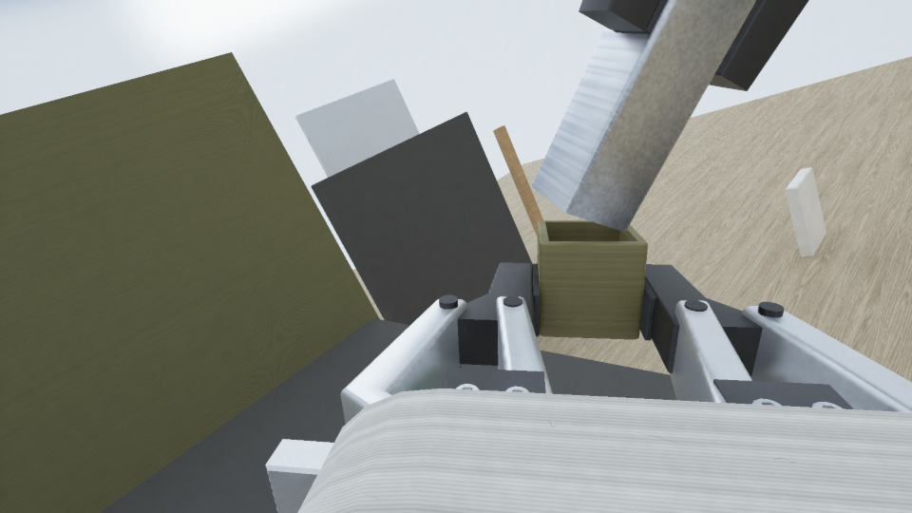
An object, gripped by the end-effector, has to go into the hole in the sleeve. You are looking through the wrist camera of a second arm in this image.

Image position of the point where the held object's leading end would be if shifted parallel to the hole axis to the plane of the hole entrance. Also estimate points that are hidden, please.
(575, 236)

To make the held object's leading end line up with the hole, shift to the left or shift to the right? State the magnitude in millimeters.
right, 3.0 mm

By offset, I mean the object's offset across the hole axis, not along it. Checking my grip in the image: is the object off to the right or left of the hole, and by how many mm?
Left, 3.0 mm

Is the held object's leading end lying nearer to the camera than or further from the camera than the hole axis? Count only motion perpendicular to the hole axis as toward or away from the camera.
nearer

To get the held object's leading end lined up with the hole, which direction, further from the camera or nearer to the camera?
further

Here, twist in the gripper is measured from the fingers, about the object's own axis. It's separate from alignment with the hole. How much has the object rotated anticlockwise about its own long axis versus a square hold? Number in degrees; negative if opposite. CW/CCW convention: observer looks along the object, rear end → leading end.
0

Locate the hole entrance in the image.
(587, 230)

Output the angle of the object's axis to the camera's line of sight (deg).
82°

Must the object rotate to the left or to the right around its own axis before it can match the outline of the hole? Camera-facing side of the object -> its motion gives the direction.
left

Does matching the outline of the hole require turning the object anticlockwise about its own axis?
no

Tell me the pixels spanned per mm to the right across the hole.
3.8

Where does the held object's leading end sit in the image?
(576, 208)

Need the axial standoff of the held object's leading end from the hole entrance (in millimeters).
7.4 mm

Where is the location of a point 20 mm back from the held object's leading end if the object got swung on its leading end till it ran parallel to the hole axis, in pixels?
(580, 128)

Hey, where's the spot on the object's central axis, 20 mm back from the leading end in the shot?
(614, 134)

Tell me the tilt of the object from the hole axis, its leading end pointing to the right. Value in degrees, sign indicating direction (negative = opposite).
-24

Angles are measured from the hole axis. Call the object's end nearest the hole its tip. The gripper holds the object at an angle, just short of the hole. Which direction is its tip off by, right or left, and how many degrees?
Left, 24 degrees

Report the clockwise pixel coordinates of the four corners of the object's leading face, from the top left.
(529, 185), (586, 205), (627, 233), (564, 212)
